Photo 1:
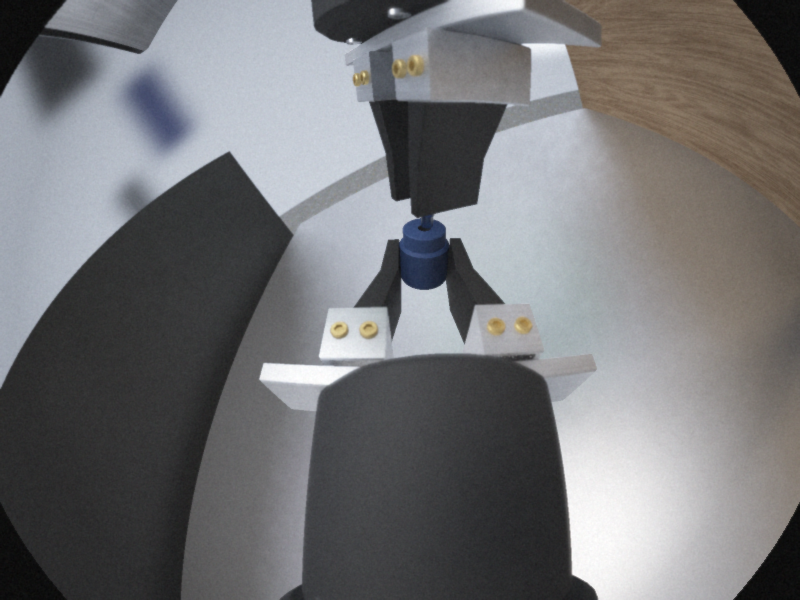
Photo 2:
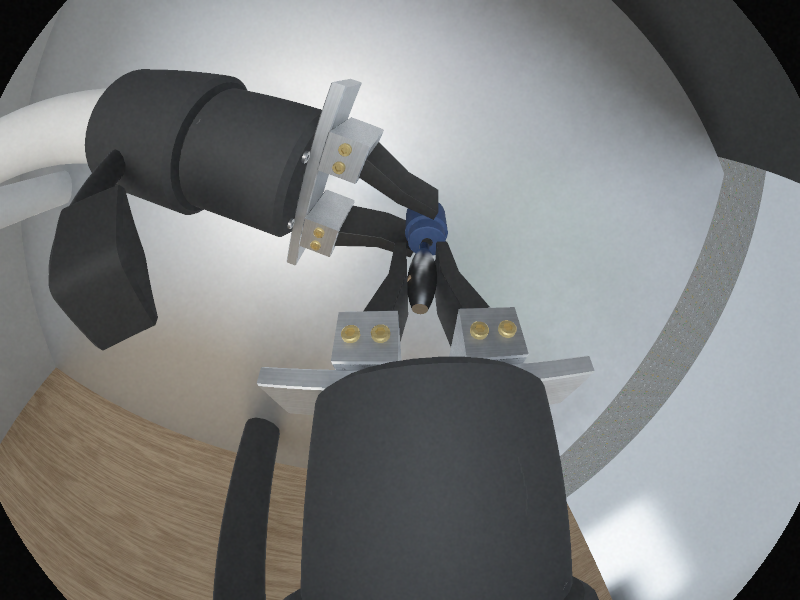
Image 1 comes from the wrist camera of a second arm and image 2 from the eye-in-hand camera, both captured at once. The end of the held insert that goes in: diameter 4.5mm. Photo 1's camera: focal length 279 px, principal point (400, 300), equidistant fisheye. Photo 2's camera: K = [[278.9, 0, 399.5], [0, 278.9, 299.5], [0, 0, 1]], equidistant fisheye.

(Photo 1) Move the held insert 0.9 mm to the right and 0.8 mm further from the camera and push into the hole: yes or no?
No. That move goes the wrong way. Swing the held insert's tail end 3 deg further from the camera, pivoting on its leading end. Move the held insert 0.9 mm to the left and 0.8 mm further from the camera. Then guide it straight in.
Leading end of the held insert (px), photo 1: (426, 225)
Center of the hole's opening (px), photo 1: (424, 227)
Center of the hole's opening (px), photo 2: (427, 242)
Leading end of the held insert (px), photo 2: (424, 245)
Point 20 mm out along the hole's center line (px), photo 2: (428, 274)
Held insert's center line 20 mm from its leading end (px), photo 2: (422, 278)
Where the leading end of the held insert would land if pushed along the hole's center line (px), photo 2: (424, 243)
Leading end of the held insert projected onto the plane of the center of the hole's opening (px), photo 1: (426, 228)
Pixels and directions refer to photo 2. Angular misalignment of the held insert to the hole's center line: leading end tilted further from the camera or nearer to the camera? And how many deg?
0 deg
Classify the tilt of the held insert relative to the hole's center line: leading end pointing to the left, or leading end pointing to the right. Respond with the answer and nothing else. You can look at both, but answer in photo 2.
Right
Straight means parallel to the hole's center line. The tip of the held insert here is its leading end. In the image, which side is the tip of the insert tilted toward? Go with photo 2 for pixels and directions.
Right
